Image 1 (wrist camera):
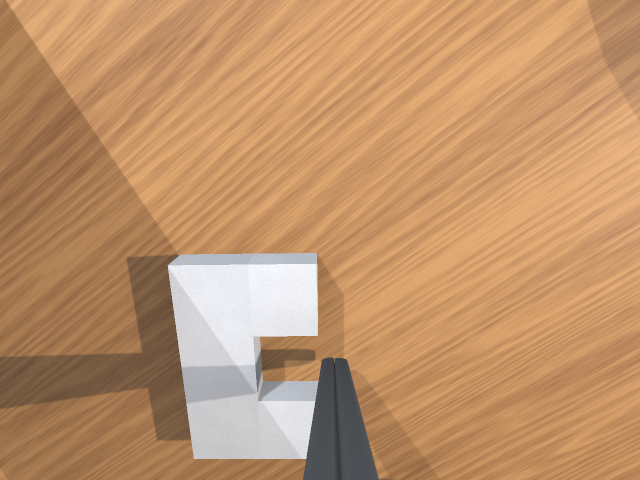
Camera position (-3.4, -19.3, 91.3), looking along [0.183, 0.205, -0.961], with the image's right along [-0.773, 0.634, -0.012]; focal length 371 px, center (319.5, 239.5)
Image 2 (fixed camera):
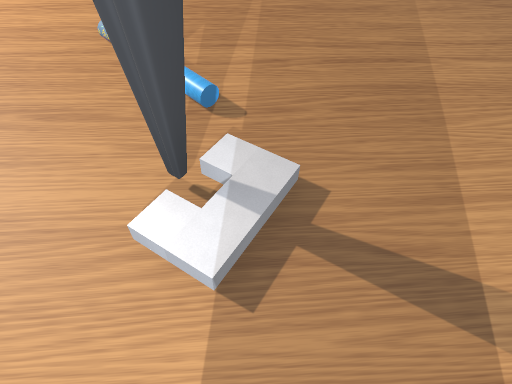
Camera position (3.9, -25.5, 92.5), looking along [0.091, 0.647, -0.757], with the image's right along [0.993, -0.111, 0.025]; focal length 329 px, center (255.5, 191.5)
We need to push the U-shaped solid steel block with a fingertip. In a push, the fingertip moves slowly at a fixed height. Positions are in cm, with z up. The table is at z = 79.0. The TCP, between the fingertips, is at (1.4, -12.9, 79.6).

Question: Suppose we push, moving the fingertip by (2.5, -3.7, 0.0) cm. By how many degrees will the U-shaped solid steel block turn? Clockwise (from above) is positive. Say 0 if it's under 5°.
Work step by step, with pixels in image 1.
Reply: The push goes from (334, 363) to (215, 331).
In image 1, it goes mostly left.
The center of mass is at (246, 360).
The push's line passes above the center of mass.
Pushing left, above the center of mass, turns it counterclockwise.
Answer: -18
